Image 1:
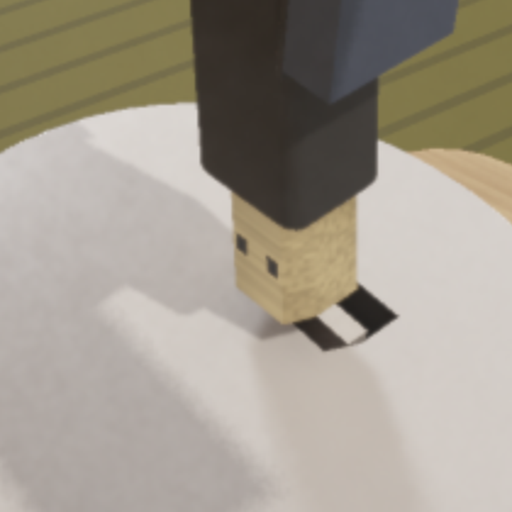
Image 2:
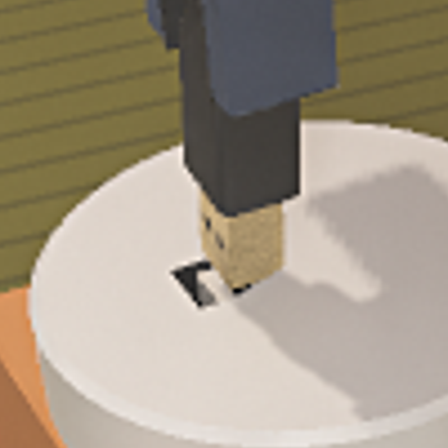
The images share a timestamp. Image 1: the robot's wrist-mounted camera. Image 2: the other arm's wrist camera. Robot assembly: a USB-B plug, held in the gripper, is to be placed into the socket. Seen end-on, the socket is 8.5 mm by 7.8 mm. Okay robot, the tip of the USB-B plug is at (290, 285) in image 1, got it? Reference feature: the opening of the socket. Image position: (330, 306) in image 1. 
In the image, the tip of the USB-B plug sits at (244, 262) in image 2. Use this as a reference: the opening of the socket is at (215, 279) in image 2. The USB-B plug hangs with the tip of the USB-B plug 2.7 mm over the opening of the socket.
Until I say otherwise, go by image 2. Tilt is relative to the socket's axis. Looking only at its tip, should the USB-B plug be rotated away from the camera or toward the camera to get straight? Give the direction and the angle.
Toward the camera, 5.0°
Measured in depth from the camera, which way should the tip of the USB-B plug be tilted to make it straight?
Toward the camera
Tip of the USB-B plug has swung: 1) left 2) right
1
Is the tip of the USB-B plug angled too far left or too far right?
Too far left
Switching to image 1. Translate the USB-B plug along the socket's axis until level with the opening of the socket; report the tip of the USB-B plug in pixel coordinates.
(288, 308)
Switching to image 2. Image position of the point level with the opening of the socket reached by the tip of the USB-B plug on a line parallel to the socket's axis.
(246, 280)
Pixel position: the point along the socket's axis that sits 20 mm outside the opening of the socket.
(196, 134)
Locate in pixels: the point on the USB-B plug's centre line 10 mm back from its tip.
(242, 194)
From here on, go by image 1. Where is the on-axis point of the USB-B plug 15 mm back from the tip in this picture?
(286, 144)
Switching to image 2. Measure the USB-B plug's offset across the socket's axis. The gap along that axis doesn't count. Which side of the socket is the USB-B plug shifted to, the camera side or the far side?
The camera side, 1 mm.
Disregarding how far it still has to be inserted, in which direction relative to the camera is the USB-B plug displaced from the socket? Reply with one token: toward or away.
toward
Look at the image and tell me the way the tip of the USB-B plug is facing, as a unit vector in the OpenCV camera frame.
[-0.07, 0.67, 0.74]
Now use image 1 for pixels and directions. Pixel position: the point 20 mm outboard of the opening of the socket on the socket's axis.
(355, 128)
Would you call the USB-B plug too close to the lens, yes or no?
Yes
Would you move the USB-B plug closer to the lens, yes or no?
No
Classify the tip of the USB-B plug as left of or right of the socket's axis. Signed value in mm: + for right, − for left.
-3
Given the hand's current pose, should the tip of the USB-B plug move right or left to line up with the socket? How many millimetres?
3 mm right
